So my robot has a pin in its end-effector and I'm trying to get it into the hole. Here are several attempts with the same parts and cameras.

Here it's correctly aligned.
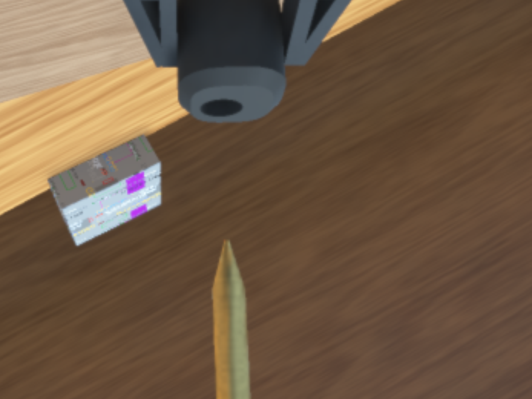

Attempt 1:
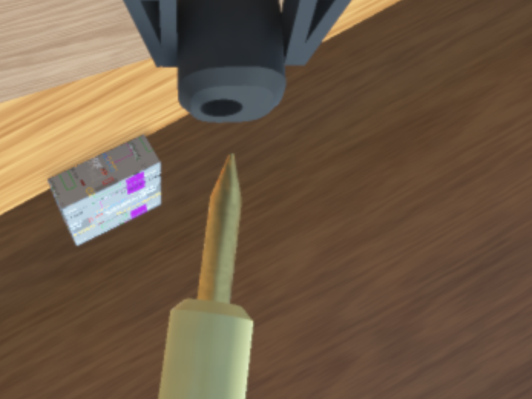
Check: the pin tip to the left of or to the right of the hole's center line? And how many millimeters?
right, 1.4 mm

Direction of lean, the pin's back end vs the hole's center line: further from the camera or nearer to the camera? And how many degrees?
further, 1 degree

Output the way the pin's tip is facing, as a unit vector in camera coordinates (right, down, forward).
[0.14, -0.96, 0.25]

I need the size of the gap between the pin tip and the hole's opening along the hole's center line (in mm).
8.8 mm

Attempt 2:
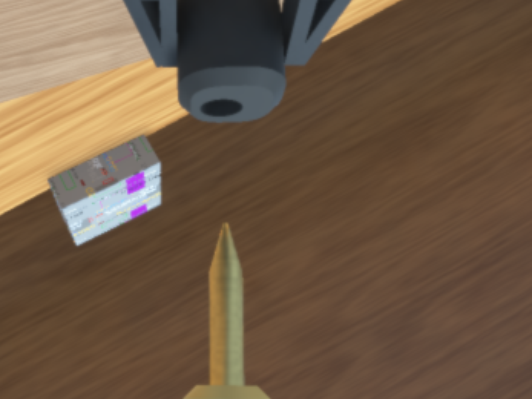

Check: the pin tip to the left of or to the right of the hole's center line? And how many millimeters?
left, 0.1 mm

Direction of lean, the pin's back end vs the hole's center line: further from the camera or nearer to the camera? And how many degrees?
nearer, 1 degree

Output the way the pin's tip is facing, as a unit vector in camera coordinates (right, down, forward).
[0.02, -0.95, 0.30]

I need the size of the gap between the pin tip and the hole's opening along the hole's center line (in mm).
21.0 mm

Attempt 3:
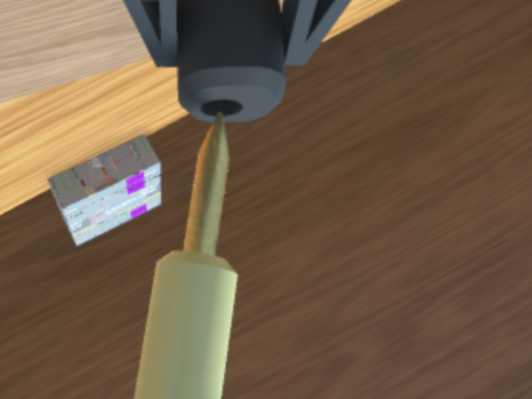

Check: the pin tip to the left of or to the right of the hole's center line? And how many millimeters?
left, 0.2 mm

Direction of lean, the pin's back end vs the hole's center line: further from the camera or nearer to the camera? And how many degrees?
further, 1 degree

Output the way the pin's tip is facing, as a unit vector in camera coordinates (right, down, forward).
[0.16, -0.96, 0.24]

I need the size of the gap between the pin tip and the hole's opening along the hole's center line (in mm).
1.4 mm

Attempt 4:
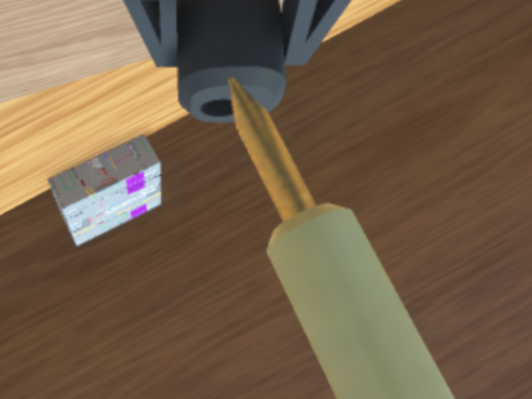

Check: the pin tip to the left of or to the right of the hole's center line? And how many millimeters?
right, 1.7 mm

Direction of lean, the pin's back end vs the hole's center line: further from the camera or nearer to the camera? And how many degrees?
nearer, 4 degrees

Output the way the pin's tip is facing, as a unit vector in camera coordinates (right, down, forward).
[-0.37, -0.86, 0.36]

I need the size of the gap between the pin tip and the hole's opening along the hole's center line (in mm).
0.3 mm

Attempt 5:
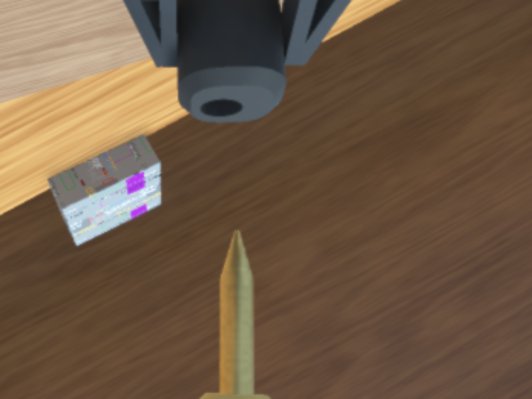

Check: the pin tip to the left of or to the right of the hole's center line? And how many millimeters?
right, 1.8 mm

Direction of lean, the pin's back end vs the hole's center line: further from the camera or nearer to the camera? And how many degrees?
0 degrees

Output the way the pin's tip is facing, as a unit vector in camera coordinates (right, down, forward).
[0.03, -0.96, 0.28]

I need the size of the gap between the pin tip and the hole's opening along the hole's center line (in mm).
22.3 mm

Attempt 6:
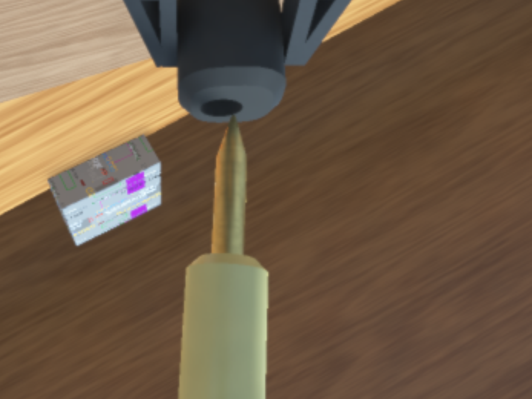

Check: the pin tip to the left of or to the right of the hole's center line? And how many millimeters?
right, 2.1 mm

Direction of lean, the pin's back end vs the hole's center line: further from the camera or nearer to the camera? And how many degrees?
nearer, 1 degree

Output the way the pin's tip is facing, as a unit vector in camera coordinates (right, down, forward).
[0.07, -0.95, 0.30]

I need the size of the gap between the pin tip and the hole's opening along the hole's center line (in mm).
1.4 mm
